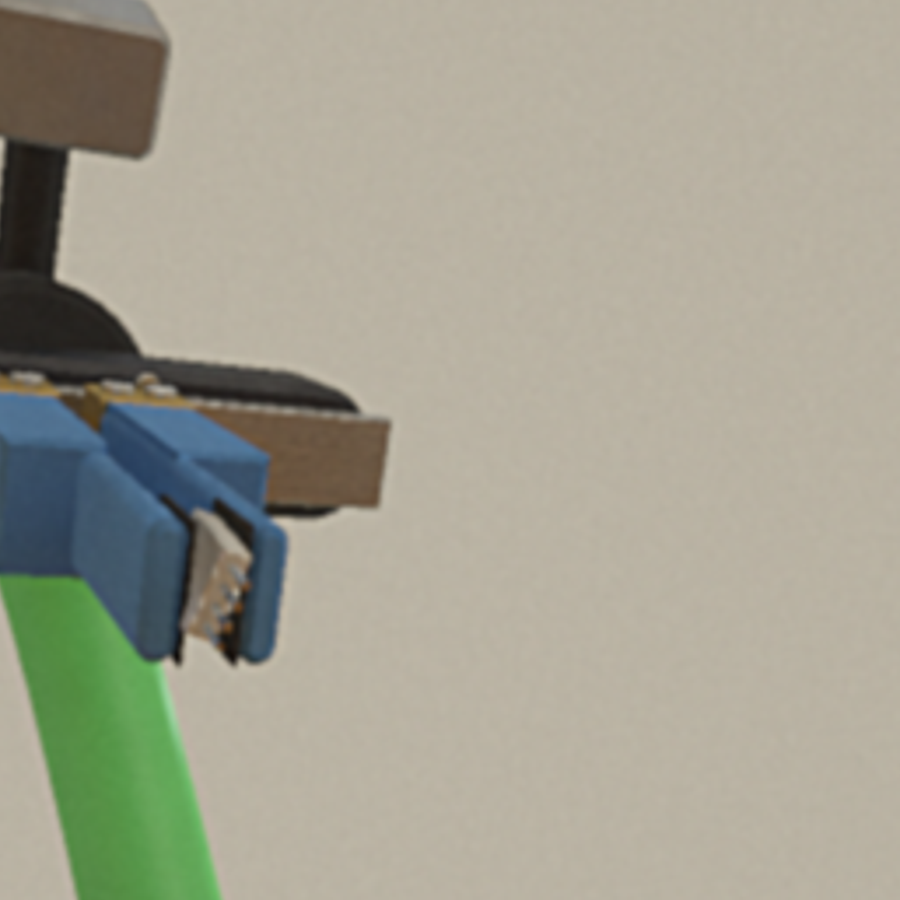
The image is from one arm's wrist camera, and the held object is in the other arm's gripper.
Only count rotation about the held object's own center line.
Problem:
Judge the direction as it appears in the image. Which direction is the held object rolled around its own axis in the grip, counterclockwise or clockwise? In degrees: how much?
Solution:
clockwise, 16°
